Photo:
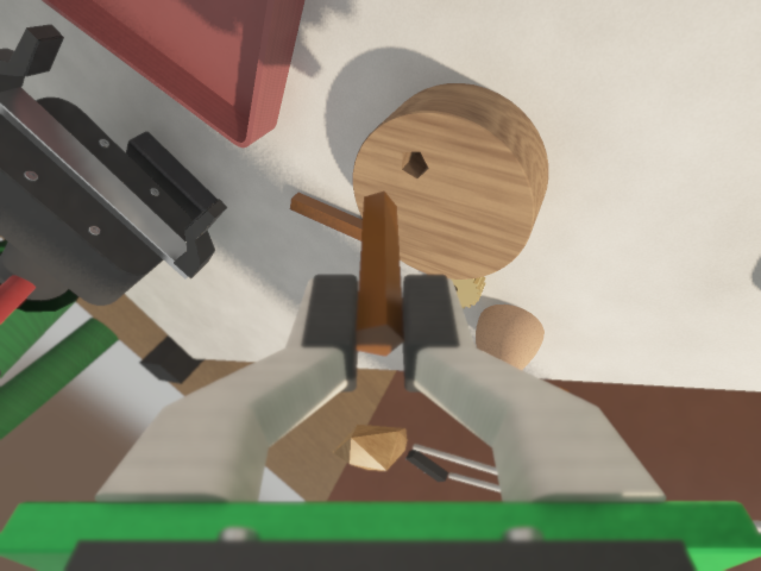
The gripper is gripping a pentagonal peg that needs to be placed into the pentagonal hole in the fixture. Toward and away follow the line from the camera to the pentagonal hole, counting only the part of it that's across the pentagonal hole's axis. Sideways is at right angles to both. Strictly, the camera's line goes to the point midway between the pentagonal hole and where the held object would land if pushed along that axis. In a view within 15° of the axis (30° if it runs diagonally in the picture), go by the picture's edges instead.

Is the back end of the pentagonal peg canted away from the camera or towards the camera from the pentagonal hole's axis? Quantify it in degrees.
Towards, 19 degrees
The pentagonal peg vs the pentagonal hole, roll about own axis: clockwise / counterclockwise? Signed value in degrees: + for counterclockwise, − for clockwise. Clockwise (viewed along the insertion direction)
2
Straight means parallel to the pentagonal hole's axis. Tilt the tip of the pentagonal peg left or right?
Right
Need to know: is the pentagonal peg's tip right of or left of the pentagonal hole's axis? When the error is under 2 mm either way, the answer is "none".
none
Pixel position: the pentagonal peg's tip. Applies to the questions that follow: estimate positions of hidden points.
[378, 206]
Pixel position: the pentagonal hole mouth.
[414, 164]
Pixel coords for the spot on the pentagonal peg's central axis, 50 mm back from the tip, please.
[378, 332]
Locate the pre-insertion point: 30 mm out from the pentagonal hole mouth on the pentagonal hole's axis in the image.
[375, 210]
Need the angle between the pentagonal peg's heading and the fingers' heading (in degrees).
0 degrees
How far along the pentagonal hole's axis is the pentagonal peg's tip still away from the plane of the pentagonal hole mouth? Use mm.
28.3 mm
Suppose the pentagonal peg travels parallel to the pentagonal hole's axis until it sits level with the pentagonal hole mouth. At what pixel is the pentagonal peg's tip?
[415, 163]
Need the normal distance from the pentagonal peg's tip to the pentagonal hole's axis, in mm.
0.8 mm
